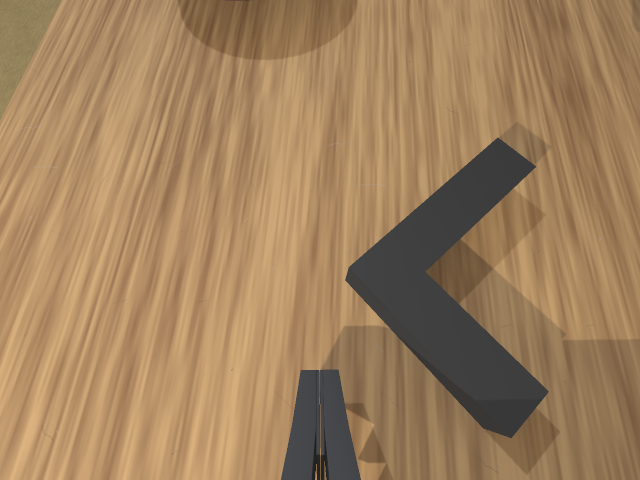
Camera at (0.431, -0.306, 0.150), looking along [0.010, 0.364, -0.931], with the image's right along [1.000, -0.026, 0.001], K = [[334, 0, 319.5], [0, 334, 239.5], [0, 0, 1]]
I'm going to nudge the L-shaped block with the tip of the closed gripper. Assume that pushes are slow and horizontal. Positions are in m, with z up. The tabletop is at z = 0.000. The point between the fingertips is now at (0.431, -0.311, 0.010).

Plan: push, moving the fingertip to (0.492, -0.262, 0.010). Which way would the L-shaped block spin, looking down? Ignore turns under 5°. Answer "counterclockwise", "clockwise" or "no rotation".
no rotation

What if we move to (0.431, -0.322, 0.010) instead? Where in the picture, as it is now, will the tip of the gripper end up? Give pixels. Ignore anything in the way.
(320, 417)

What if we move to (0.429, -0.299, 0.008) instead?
(312, 353)

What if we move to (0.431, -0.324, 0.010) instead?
(320, 422)

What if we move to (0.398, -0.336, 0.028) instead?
(214, 477)
